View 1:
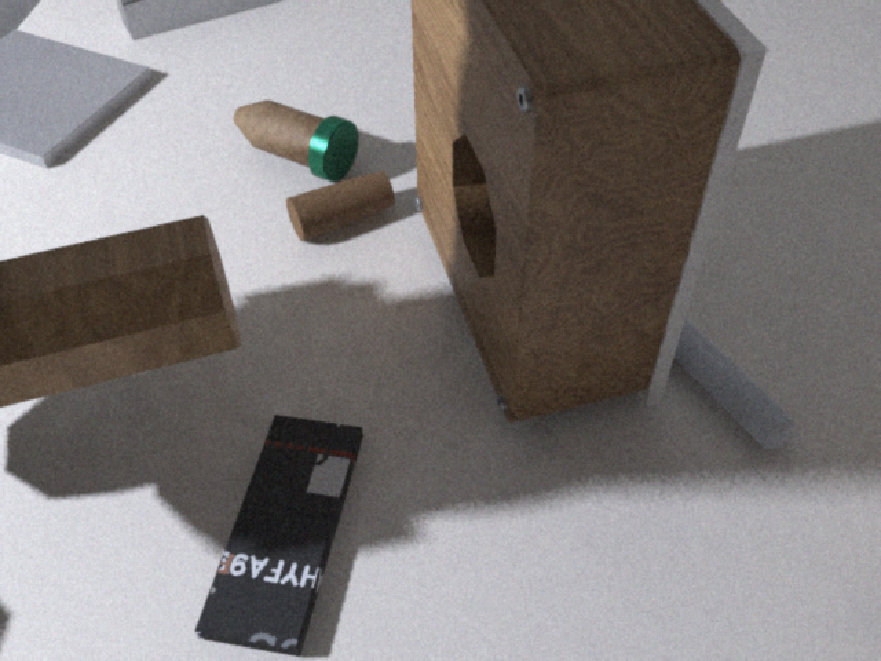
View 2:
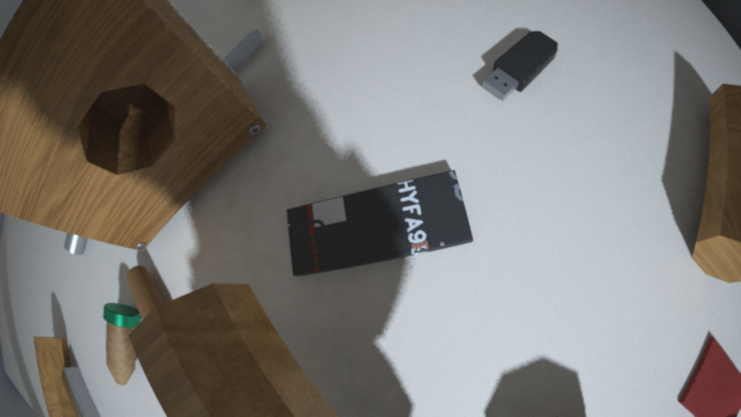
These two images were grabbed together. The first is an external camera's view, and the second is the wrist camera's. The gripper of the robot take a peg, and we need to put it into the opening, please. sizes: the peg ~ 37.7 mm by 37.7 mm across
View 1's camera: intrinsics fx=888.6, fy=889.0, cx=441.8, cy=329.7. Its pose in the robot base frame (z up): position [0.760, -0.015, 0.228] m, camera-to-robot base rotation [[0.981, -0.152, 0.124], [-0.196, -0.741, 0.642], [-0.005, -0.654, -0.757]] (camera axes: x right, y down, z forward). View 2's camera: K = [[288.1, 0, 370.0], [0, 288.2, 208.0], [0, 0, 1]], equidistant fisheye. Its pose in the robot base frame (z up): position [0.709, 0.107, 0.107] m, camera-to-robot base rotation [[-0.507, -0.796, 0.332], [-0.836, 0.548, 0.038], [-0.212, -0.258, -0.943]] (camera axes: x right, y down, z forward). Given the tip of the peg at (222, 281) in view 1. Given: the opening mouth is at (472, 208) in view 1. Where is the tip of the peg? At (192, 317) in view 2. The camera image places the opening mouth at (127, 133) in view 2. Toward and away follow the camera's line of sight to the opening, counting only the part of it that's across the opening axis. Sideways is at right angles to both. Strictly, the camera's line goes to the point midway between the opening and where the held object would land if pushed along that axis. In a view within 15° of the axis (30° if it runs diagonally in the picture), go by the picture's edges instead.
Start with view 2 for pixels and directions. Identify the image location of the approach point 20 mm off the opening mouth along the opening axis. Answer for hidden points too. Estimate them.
(131, 168)

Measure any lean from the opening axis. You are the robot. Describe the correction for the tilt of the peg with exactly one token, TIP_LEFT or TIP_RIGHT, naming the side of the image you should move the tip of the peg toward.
TIP_RIGHT

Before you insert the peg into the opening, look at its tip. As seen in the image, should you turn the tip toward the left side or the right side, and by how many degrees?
The right side, 2 degrees

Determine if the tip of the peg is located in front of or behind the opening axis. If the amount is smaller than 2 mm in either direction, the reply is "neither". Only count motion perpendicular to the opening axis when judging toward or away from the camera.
behind

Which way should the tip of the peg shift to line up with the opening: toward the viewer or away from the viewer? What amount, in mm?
toward, 10.7 mm

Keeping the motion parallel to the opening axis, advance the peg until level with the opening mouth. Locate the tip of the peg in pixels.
(144, 151)

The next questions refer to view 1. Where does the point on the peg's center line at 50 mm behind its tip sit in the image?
(41, 324)

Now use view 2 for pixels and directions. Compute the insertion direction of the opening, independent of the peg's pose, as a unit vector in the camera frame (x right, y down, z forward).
[-0.58, -0.75, 0.33]

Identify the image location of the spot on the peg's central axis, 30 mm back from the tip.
(246, 411)

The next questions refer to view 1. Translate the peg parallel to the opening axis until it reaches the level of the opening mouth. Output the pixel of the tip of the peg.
(468, 231)

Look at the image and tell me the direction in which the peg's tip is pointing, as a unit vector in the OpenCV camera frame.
[0.96, -0.25, 0.15]

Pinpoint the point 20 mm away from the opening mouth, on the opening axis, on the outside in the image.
(404, 222)

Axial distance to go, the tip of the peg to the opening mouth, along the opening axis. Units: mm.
72.9 mm
